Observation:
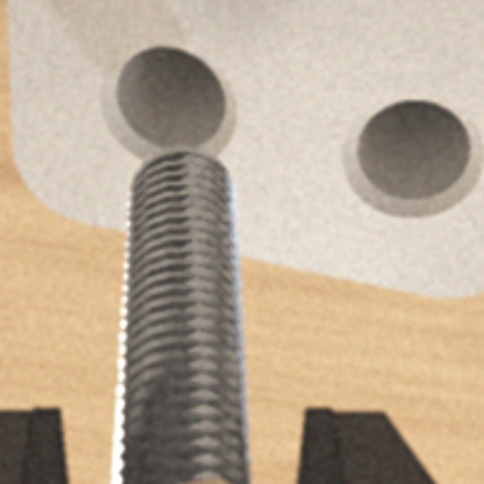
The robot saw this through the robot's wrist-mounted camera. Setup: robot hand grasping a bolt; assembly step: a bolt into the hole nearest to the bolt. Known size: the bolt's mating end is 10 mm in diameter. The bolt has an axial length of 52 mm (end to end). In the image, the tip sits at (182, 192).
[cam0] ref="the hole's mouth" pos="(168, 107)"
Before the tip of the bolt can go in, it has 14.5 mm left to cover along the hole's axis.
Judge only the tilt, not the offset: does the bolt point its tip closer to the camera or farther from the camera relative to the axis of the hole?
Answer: farther
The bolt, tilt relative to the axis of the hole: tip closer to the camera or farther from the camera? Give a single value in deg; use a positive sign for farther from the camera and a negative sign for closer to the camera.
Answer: 7
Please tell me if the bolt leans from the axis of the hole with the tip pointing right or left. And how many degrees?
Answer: left, 10°
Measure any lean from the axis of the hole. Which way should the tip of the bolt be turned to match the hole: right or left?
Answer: Right
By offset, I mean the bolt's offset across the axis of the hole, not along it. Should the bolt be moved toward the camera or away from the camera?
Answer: away from the camera
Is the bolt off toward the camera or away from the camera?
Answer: toward the camera
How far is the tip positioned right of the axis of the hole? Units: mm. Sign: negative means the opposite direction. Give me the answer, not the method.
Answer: 3.9
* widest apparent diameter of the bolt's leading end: 104 px
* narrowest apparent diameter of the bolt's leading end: 92 px
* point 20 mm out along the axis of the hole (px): (123, 231)
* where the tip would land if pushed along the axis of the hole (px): (211, 104)
